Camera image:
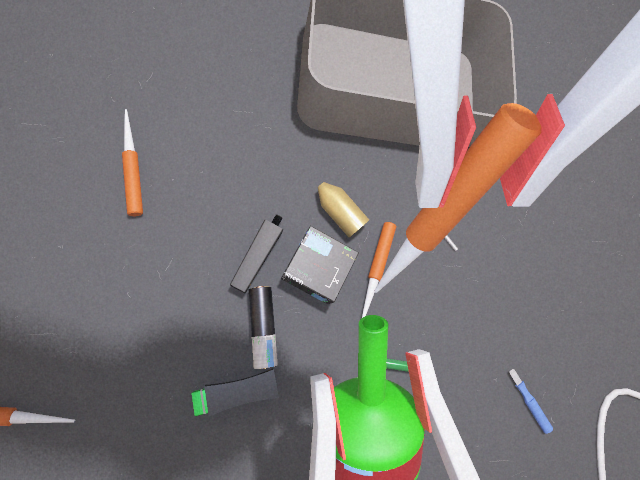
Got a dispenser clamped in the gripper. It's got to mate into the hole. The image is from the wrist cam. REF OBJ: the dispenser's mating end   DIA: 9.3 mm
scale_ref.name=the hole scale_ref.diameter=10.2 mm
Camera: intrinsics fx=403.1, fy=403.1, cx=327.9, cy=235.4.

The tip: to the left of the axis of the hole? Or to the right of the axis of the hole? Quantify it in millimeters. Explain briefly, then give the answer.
Tip at (375, 291), hole at (373, 323)
Gap along the axis ≈ 10.4 mm
Pushed straight in, it lands at (375, 309)
Its miss has a component of 1.4 px right
Scale that way ≈ 2.11 px/mm
Offset = 1.4 / 2.11 = 0.7 mm
So: right, 0.7 mm

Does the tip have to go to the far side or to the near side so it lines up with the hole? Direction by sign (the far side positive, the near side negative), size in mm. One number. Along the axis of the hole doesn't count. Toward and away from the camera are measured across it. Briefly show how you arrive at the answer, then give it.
Tip at (375, 291), hole at (373, 323)
Gap along the axis ≈ 10.4 mm
Pushed straight in, it lands at (375, 309)
Its miss has a component of 14.2 px to the far side
Scale that way ≈ 1.25 px/mm
Offset = 14.2 / 1.25 = 11.4 mm
So: -11.4

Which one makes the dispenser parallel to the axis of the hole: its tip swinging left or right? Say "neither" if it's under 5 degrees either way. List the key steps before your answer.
Tip at (375, 291)
50 mm back along its center line: (427, 230)
If it were straight, that would be at (379, 191)
The difference has a component of 46.8 px right
At about 2.5 px/mm, that's 46.8 / 2.5 = 18.7 mm
Its rear end leans asin(18.7 / 50) = 22° that way, so its tip points left
So: right

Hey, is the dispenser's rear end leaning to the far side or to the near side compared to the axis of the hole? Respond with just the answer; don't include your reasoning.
near side

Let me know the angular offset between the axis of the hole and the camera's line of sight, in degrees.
53 degrees

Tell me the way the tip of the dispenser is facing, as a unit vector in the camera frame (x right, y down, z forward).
[-0.30, 0.57, 0.76]
